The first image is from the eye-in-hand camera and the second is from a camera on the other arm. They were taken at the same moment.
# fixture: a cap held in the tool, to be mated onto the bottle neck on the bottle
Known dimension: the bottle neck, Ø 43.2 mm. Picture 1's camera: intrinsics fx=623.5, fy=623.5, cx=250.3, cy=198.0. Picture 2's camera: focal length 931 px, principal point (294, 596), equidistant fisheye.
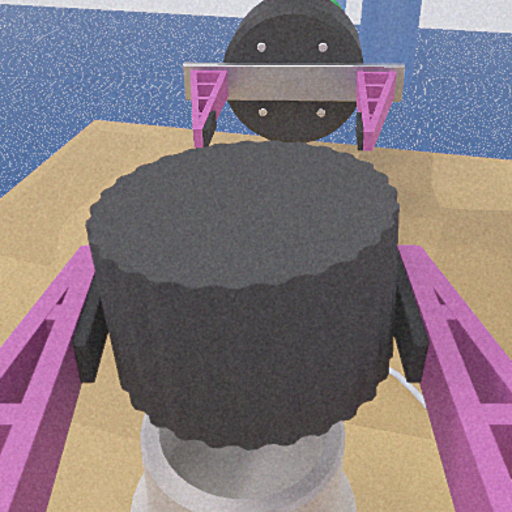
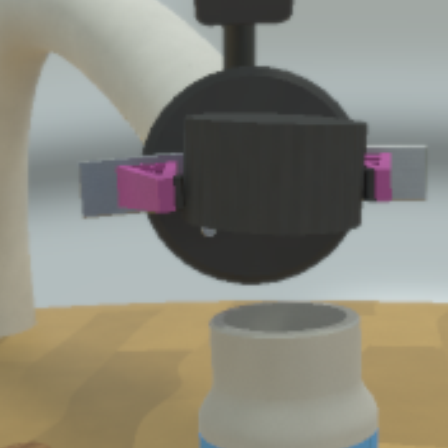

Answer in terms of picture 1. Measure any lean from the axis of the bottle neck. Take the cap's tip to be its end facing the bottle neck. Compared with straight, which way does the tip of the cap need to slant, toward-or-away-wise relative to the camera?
Away from the camera
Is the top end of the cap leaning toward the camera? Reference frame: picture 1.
No
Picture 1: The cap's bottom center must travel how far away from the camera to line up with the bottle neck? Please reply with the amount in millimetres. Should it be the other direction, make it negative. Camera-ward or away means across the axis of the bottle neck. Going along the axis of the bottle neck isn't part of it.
4.7
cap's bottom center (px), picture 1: (254, 339)
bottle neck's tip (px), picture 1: (242, 423)
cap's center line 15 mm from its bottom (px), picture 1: (247, 270)
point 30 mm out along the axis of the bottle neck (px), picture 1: (241, 312)
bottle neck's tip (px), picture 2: (284, 316)
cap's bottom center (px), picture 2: (271, 219)
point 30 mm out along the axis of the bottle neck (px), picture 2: (281, 212)
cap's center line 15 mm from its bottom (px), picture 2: (274, 167)
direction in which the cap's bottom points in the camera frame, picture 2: [-0.05, 0.84, 0.54]
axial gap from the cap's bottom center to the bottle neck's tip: 27.6 mm
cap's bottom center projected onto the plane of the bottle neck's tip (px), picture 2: (275, 313)
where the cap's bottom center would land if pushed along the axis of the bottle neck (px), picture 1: (253, 441)
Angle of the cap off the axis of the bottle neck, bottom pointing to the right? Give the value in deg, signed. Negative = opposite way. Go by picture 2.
-4.3
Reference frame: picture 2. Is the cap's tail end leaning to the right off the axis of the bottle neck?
yes
